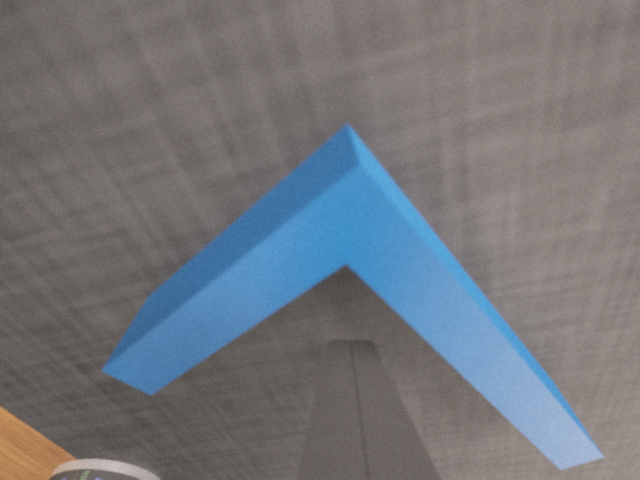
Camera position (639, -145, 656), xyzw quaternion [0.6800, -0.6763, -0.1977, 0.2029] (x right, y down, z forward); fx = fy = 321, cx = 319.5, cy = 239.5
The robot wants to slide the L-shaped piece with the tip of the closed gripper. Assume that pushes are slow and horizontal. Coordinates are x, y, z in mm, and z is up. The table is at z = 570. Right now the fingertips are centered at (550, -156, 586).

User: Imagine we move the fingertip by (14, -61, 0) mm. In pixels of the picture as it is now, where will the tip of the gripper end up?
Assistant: (546, 320)

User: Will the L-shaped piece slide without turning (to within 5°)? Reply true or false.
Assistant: false
